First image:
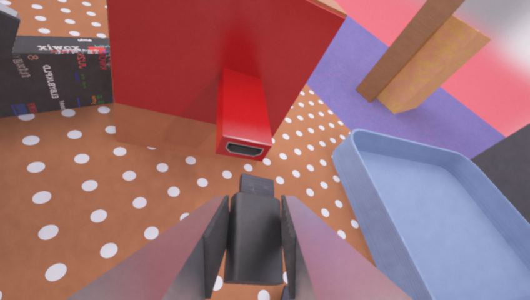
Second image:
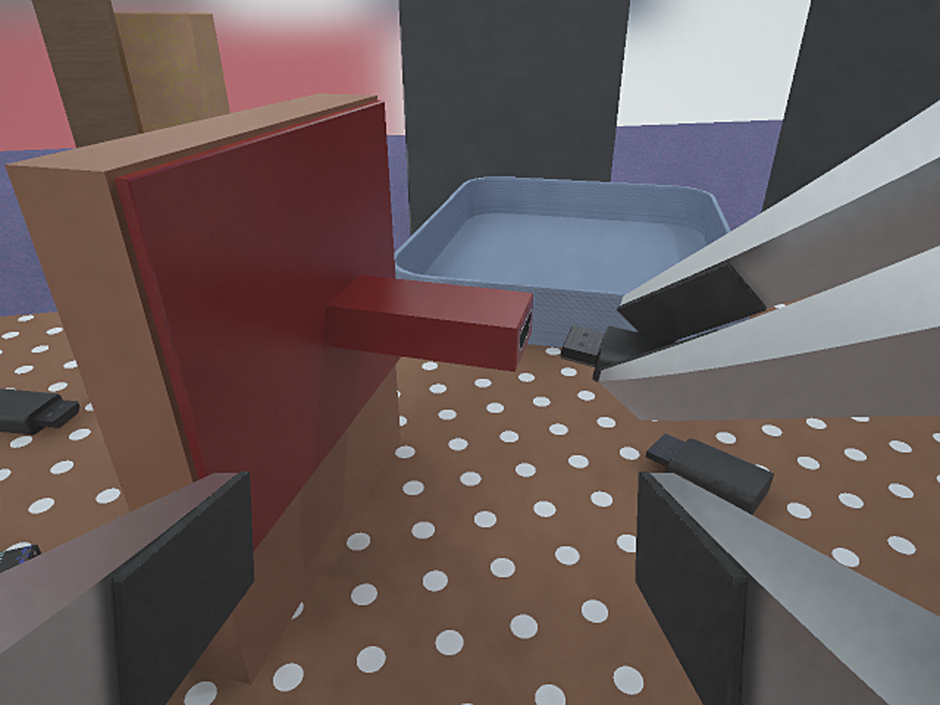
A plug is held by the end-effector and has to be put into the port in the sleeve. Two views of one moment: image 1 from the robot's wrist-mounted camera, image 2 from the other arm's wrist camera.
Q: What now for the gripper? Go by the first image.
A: Swing the plug's back end 6° right and 4° toward the camera, pivoting on its leading end. Roll it 2° counterclockwise, as seen from its back end. Move the plug 4 mm left and 8 mm toward the camera. Then push it straight in.
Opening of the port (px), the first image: (244, 149)
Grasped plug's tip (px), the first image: (256, 178)
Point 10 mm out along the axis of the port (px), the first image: (245, 169)
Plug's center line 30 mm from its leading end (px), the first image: (254, 257)
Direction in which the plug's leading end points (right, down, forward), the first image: [0.00, -0.81, 0.59]
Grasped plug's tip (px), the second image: (565, 342)
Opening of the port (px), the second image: (525, 331)
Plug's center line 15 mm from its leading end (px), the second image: (623, 357)
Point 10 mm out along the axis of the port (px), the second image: (565, 335)
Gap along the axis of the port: 10 mm
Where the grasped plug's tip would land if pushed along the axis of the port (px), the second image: (529, 338)
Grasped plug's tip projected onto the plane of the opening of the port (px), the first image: (254, 160)
